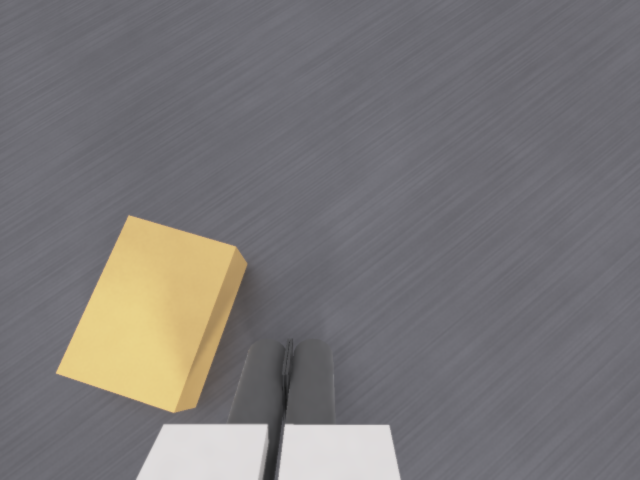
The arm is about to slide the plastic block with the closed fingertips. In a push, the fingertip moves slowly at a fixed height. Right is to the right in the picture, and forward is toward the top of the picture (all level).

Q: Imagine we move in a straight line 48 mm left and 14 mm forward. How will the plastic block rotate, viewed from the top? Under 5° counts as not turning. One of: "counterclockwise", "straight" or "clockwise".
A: clockwise

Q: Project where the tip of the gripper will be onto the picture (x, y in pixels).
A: (140, 318)

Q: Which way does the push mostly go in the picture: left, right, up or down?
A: left

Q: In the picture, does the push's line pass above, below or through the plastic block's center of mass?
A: Below it
